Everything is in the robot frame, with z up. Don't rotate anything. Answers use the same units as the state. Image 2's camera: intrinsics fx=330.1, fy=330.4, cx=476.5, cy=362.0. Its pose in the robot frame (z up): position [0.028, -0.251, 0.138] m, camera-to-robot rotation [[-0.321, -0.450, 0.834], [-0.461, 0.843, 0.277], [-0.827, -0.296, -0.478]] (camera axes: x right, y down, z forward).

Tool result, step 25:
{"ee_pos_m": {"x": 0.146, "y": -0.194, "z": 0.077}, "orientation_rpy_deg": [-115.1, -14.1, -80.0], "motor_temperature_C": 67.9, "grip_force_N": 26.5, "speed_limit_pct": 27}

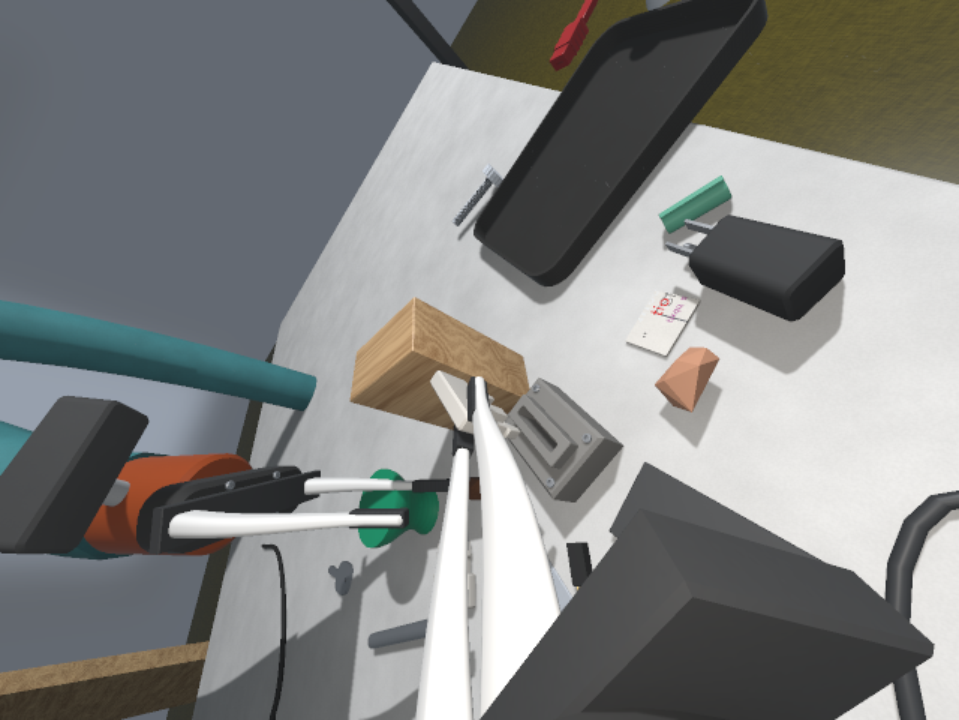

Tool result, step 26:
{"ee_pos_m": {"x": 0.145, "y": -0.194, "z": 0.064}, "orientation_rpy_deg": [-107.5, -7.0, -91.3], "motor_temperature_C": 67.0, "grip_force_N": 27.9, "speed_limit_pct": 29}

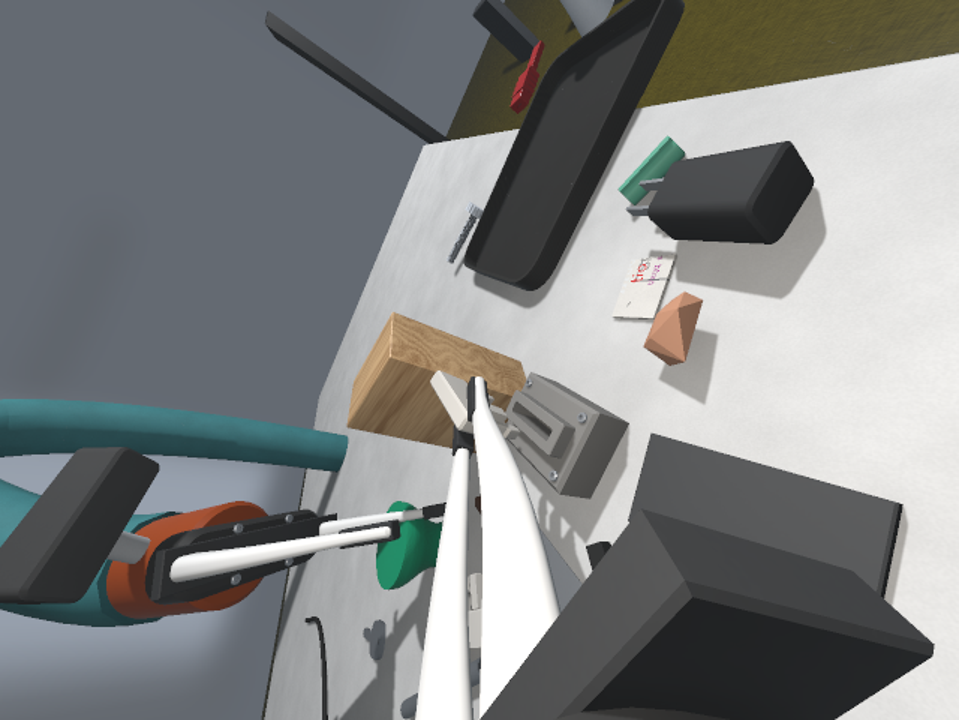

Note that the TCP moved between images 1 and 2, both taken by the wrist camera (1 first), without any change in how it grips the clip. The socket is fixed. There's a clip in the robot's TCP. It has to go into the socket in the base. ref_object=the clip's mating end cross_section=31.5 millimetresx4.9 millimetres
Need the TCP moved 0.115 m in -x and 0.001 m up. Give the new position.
{"x": 0.030, "y": -0.194, "z": 0.065}

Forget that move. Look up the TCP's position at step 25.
{"x": 0.146, "y": -0.194, "z": 0.077}

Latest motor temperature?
67.0 C

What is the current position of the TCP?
{"x": 0.145, "y": -0.194, "z": 0.064}
